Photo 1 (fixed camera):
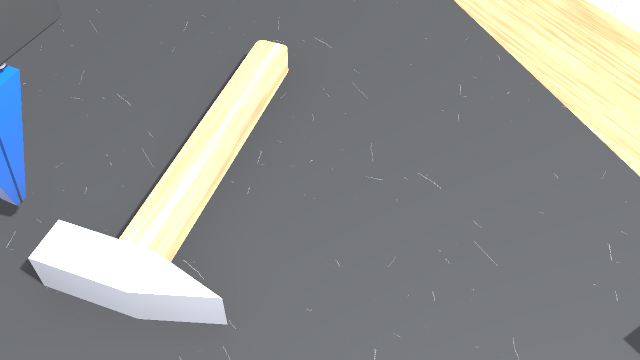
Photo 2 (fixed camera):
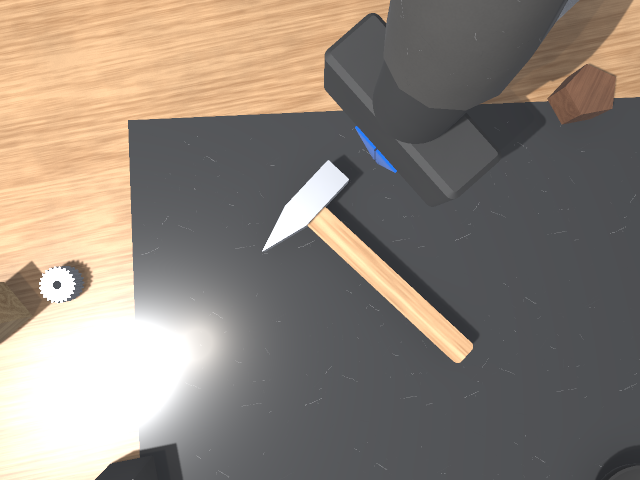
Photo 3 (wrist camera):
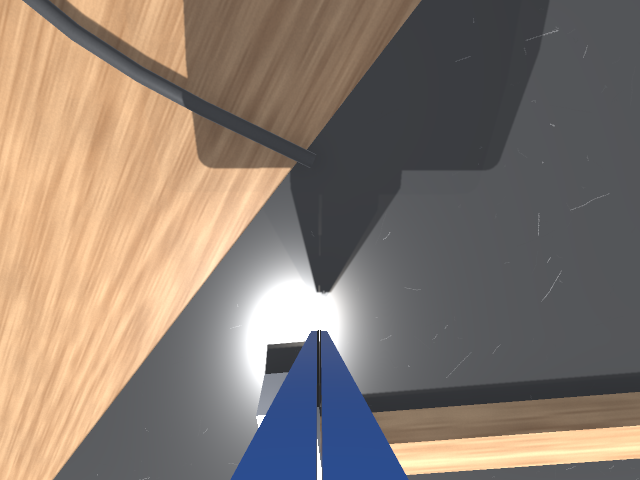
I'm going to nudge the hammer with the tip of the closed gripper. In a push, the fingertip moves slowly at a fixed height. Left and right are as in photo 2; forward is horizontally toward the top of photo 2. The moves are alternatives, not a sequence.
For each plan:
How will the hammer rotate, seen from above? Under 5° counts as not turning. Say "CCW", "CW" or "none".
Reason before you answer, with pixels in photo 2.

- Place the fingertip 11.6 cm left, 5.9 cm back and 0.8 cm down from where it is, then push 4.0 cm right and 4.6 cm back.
Center of mass: (317, 212)
Path: (257, 220) to (298, 268)
Looking along the push, its line passes 4.9 cm right of the center of mass.
Pushing on the right turns it counterclockwise.
Answer: CCW

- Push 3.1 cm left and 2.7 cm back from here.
Center of mass: (317, 212)
Path: (379, 157) to (346, 186)
The line of the push goes through the center of mass.
That leaves almost no lever to turn it.
Answer: none
